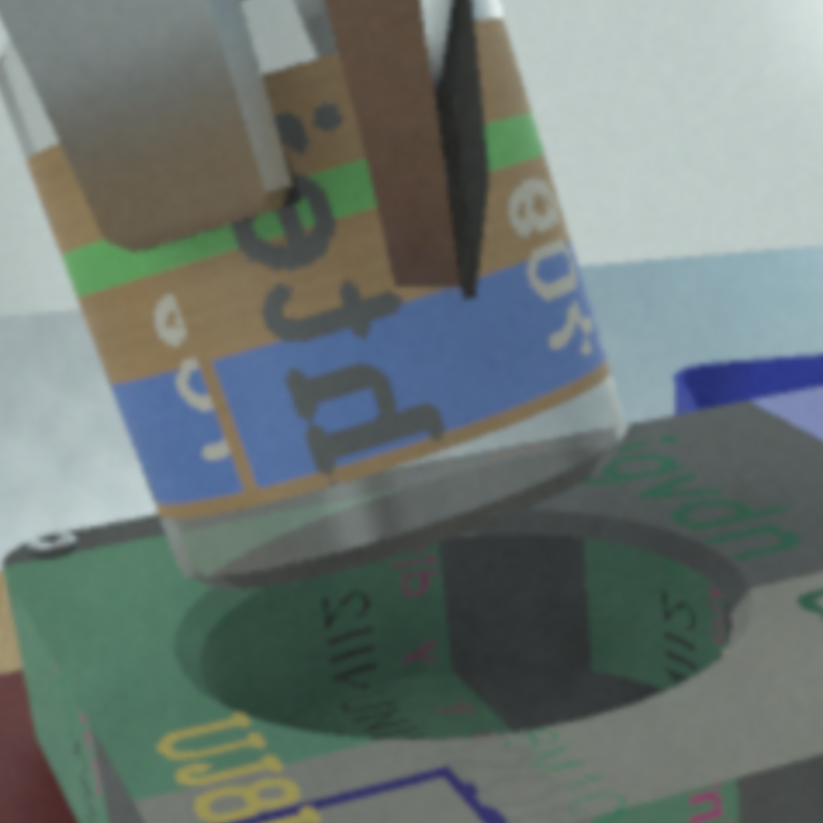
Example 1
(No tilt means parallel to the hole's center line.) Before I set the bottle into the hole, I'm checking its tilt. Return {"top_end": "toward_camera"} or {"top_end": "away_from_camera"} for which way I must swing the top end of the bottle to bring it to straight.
{"top_end": "toward_camera"}
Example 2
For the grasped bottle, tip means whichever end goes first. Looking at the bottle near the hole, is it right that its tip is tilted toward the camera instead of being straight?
Yes
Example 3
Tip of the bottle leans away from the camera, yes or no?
No
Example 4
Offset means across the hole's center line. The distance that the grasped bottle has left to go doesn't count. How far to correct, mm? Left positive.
-4.2 mm
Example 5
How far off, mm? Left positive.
4.2 mm
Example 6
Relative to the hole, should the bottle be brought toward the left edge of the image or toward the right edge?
It should be brought toward the right edge.
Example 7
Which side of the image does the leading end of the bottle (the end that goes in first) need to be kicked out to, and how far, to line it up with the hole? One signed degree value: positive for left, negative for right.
13°
